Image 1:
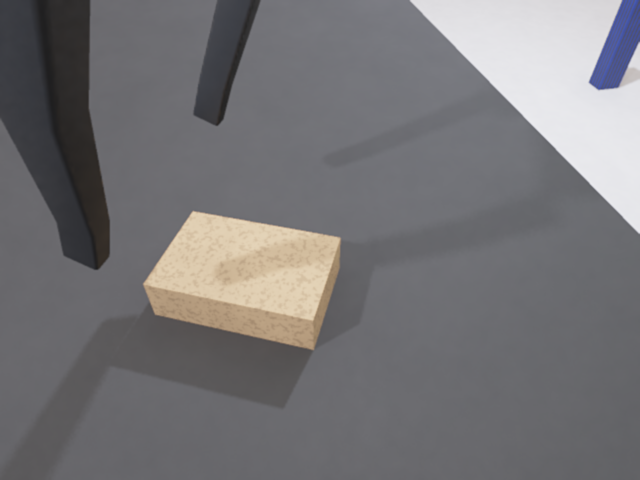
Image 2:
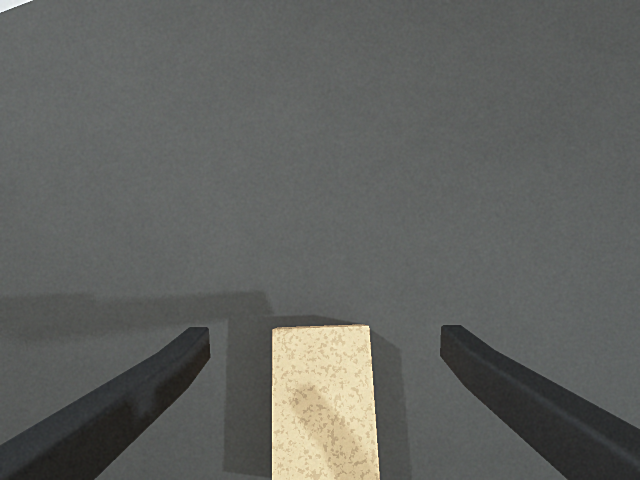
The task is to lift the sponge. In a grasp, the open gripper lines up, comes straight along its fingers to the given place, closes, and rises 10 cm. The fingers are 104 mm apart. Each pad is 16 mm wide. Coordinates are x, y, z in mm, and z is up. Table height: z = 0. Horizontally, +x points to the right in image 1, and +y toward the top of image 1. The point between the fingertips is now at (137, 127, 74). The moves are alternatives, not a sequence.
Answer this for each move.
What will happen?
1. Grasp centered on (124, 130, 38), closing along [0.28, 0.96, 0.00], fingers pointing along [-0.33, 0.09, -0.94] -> The fingers miss it, and close on air.
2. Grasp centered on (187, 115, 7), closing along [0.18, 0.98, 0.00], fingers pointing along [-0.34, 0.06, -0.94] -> It's held firmly, and lifts cleanly.
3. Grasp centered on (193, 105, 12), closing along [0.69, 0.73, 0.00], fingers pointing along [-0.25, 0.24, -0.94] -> It's held firmly, and lifts cleanly.
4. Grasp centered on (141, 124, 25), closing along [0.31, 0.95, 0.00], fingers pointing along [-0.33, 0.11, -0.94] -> It's held firmly, and lifts cleanly.
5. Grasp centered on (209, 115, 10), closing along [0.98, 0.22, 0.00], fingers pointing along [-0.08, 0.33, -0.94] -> A finger hits the sponge on the way in.
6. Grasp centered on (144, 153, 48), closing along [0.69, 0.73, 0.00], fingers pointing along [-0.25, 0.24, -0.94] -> The fingers miss it, and close on air.
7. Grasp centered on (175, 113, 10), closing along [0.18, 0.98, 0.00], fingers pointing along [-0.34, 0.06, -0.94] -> It's held firmly, and lifts cleanly.
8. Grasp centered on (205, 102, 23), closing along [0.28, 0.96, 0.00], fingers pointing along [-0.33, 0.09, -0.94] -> It's held firmly, and lifts cleanly.
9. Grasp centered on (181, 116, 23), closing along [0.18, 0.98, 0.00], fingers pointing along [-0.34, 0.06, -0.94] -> It's held firmly, and lifts cleanly.
